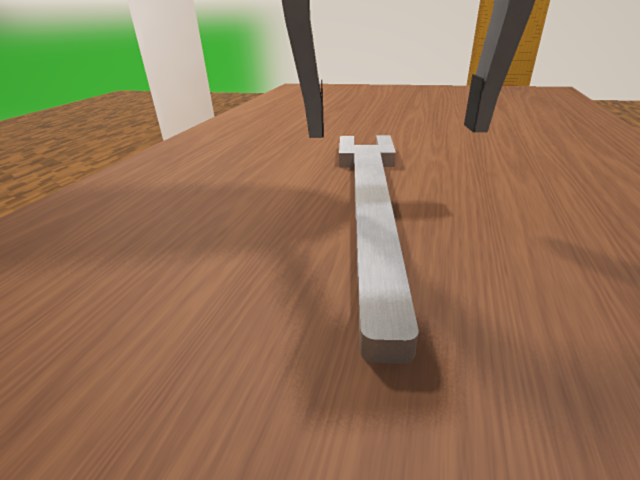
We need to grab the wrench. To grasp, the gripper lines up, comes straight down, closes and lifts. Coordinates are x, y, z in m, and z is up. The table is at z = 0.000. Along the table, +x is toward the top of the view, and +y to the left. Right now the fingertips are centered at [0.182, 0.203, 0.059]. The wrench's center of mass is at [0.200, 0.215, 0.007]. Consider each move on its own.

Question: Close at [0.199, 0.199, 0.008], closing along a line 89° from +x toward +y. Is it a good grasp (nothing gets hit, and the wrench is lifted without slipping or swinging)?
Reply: Yes.

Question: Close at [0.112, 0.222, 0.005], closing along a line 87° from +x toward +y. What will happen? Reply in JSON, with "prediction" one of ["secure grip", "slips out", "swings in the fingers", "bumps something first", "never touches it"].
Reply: {"prediction": "swings in the fingers"}

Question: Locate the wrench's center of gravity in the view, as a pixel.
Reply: [370, 193]

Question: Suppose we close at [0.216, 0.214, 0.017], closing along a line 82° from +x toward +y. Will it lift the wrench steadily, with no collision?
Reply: No.

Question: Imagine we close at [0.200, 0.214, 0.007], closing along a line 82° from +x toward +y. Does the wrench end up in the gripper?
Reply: Yes.

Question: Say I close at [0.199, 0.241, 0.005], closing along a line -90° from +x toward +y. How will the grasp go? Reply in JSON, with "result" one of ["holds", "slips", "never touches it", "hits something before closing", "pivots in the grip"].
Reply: {"result": "holds"}

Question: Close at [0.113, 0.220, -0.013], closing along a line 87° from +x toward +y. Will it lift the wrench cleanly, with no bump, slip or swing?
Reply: No.

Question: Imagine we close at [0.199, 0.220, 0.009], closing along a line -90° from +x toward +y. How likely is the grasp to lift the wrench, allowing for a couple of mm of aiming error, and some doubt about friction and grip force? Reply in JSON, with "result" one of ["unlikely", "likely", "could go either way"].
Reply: {"result": "likely"}

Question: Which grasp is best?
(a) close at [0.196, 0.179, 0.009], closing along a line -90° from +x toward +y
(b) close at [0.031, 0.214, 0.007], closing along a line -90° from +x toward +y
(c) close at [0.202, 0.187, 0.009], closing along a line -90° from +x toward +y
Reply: (c)

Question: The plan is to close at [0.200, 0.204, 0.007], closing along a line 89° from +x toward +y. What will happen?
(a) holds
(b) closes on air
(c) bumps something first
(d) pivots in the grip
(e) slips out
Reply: a
